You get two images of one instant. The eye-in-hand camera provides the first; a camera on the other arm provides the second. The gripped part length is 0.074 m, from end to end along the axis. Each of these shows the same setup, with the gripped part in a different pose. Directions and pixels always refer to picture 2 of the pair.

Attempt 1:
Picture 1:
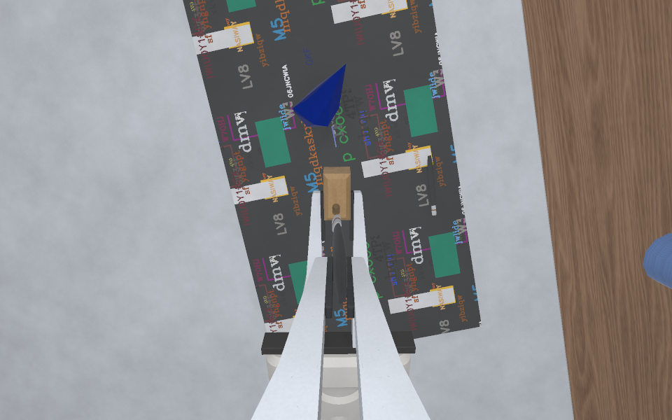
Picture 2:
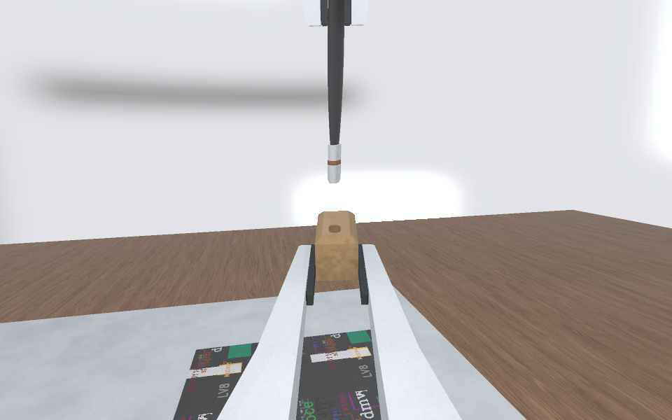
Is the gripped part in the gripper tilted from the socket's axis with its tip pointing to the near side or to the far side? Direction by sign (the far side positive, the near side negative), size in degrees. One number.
-4
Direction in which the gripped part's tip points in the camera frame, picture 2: [-0.01, 0.96, 0.29]

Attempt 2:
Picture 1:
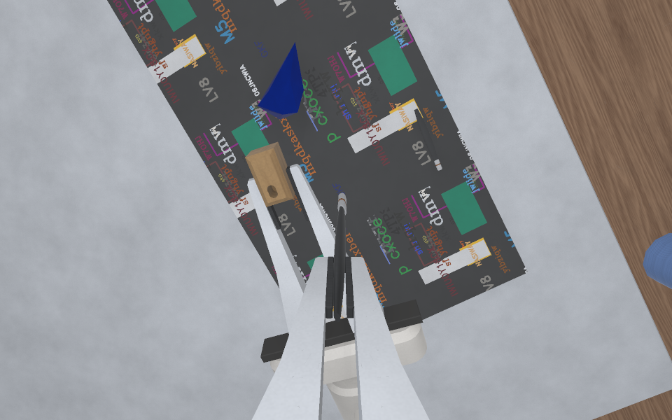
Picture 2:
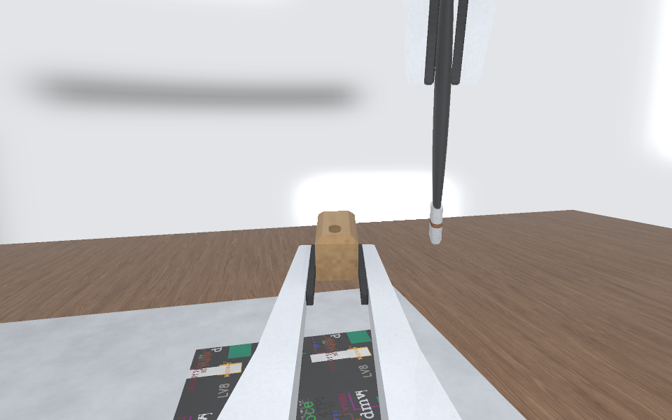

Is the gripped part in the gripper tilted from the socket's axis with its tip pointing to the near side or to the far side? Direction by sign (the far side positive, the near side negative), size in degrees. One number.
8
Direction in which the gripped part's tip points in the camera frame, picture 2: [0.09, 0.87, 0.48]

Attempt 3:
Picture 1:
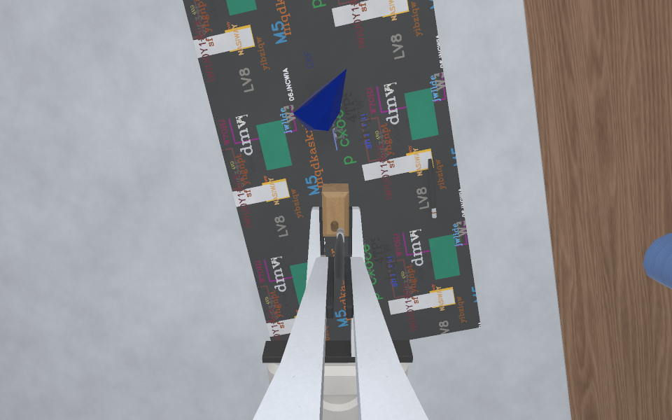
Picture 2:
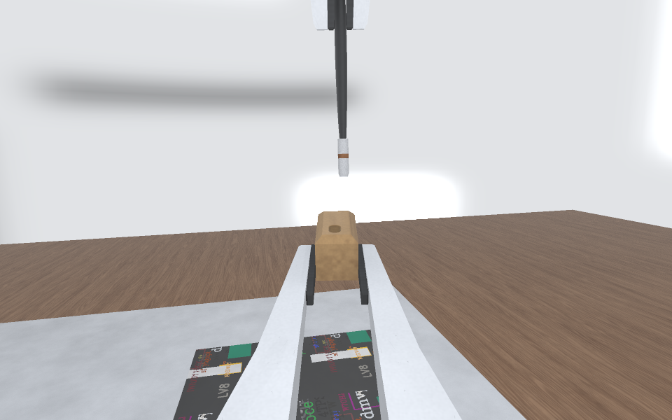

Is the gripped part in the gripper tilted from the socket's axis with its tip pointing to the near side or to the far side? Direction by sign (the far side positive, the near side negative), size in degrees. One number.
-14
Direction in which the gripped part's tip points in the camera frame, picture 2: [0.02, 0.99, 0.12]

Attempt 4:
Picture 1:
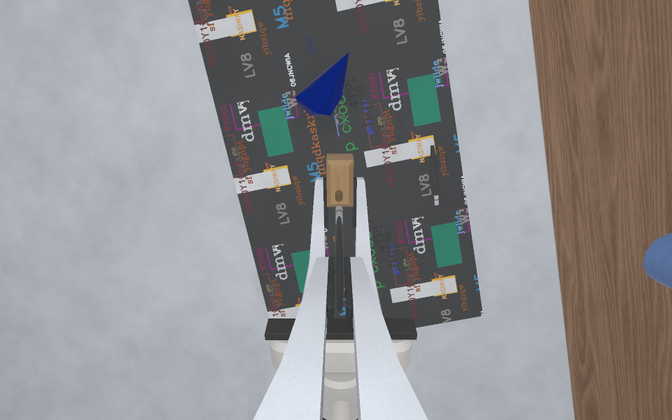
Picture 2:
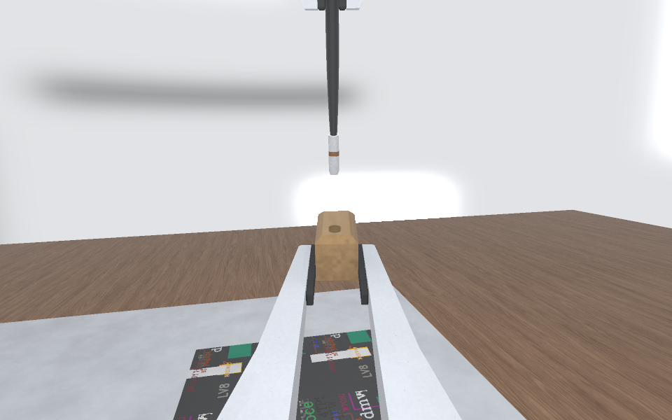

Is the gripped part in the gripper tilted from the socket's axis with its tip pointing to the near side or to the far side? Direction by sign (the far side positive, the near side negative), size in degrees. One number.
0
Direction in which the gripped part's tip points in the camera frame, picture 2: [0.01, 0.93, 0.36]
